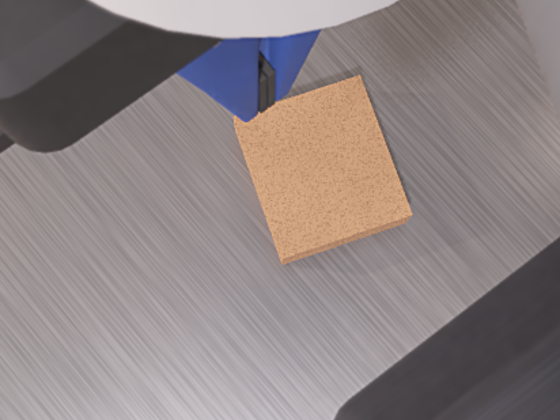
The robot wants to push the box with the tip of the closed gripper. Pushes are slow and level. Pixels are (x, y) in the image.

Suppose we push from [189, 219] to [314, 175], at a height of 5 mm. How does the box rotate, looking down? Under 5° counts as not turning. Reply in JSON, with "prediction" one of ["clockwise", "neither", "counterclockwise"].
{"prediction": "neither"}
